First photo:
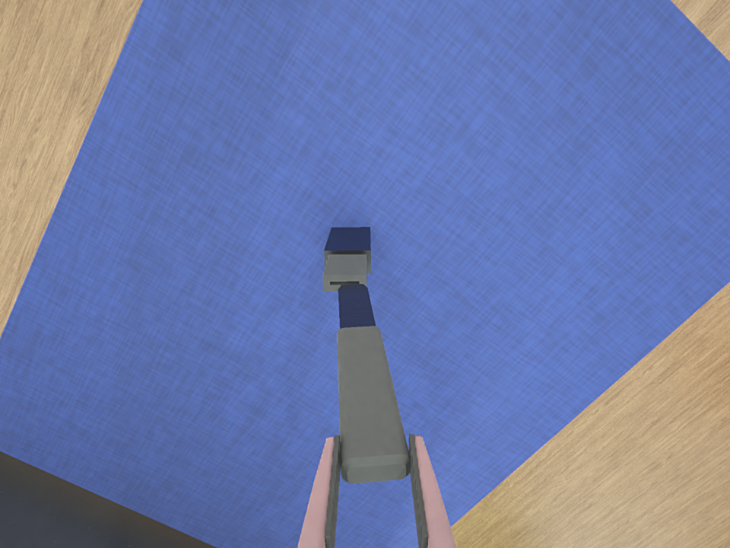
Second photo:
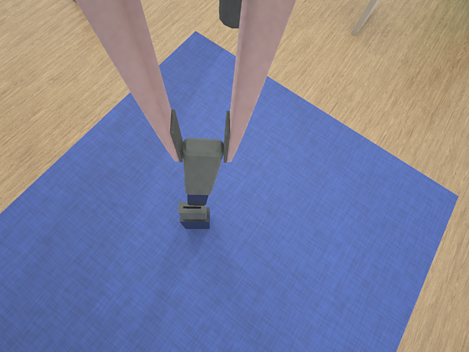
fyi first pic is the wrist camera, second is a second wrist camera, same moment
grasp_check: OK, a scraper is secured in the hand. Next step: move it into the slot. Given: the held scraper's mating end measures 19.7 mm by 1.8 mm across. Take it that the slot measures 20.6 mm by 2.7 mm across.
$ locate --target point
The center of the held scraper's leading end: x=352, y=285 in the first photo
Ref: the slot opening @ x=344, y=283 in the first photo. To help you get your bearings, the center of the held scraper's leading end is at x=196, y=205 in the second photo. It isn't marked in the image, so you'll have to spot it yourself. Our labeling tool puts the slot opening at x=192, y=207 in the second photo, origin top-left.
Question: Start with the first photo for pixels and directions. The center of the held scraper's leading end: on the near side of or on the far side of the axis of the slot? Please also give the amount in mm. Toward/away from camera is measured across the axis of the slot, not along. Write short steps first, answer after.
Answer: The first photo: tip at x=352, y=285, slot at x=344, y=283
The second photo: tip at x=196, y=205, slot at x=192, y=207
Let g be the gap along the axis, d the offset away from the first photo's camera, and s the offset to the right in the first photo
s ≈ 5.3 mm
In the first photo it looks 0.5 mm out along the axis: 0.39 g + 0.92 d - 0.02 s = 0.5
In the second photo it looks 0.3 mm out along the axis: 0.22 g - 0.84 d - 0.5 s = 0.3
Solving: g = 6.1 mm, d = -1.9 mm
Answer: 1.9 mm to the near side
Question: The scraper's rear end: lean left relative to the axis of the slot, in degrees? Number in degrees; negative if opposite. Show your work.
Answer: Tip at x=352, y=285
50 mm back along its center line: x=356, y=319
If it were straight, that would be at x=349, y=319
The difference has a component of 7.6 px right
At about 1.76 px/mm, that's 7.6 / 1.76 = 4.3 mm
Its rear end leans asin(4.3 / 50) = 5° that way, so its tip points left
Answer: -5
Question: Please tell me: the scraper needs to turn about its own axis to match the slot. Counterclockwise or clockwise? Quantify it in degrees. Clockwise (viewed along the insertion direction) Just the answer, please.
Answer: 1 degree clockwise
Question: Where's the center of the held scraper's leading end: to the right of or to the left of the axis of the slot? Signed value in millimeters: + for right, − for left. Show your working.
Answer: Tip at x=352, y=285, slot at x=344, y=283
Gap along the axis ≈ 6.2 mm
Pushed straight in, it lands at x=352, y=281
Its miss has a component of 7.7 px right
Scale that way ≈ 1.43 px/mm
Offset = 7.7 / 1.43 = 5.4 mm
Answer: 5.4
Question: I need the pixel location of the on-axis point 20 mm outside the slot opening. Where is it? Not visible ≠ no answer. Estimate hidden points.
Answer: x=343, y=295
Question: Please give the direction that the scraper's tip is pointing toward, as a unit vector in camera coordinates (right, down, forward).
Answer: [-0.08, -0.37, 0.93]
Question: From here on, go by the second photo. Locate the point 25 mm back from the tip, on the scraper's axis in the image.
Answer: x=197, y=200
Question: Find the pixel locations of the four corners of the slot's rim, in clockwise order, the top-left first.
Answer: x=182, y=206, x=201, y=206, x=201, y=208, x=182, y=208
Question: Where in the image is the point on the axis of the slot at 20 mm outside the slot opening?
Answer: x=190, y=203
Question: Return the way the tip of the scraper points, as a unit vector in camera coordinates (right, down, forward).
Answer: [-0.16, 0.32, 0.93]
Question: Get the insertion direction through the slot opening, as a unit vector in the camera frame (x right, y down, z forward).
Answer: [-0.08, 0.32, 0.94]
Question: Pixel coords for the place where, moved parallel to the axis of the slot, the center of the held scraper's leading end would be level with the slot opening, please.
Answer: x=196, y=206
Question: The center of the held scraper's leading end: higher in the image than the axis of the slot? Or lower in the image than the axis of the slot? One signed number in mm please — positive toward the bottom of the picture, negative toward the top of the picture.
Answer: -1.3
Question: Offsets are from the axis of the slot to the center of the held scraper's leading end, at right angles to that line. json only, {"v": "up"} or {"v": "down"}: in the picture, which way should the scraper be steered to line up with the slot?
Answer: {"v": "down"}
